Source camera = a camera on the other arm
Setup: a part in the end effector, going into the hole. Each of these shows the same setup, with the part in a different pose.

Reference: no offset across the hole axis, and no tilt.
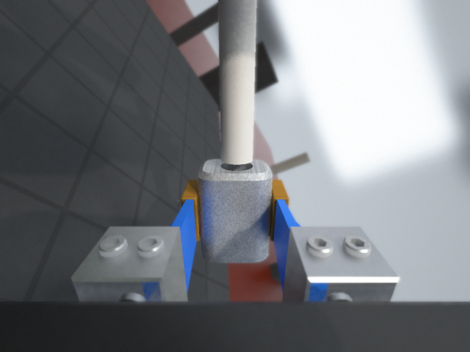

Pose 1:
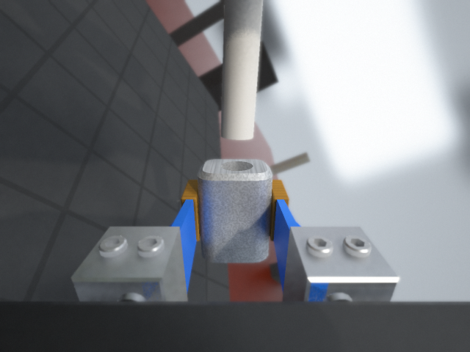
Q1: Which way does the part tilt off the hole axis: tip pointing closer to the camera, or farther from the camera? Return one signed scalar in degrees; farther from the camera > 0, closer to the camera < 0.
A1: 0
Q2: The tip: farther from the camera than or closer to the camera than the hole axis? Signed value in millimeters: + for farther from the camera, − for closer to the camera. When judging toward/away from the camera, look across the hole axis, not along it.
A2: 0
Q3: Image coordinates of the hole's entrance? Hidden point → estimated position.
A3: (236, 165)

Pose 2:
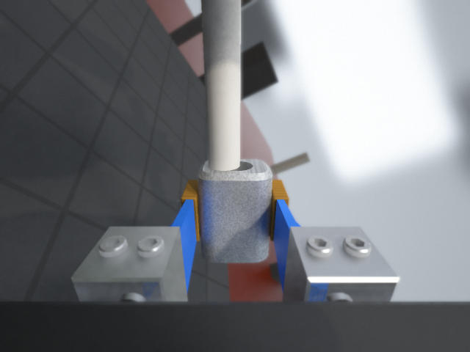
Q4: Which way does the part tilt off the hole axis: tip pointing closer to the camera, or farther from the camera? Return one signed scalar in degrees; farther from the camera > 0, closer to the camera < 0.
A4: +2
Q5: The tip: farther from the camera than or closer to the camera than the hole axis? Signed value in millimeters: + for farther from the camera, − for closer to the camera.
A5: 0
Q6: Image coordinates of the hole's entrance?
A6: (236, 165)

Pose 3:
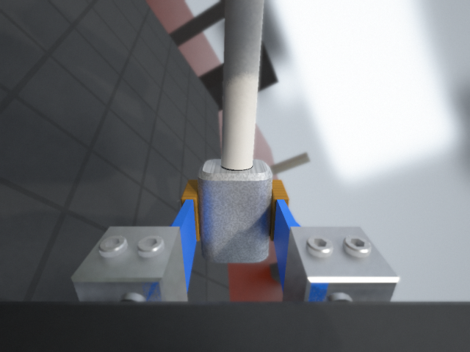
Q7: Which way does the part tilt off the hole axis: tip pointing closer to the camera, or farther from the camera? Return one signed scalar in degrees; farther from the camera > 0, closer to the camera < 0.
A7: 0
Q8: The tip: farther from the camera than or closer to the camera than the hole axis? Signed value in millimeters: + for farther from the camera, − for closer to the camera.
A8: 0
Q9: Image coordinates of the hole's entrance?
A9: (236, 165)

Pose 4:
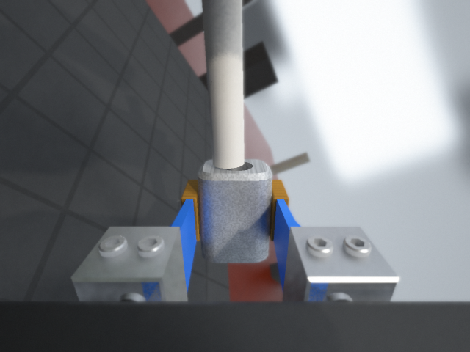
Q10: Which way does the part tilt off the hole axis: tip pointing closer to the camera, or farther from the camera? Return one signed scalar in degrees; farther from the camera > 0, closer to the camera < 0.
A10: +3
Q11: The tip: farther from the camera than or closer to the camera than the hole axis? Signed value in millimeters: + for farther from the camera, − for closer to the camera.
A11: 0
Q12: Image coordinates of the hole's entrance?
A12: (236, 165)
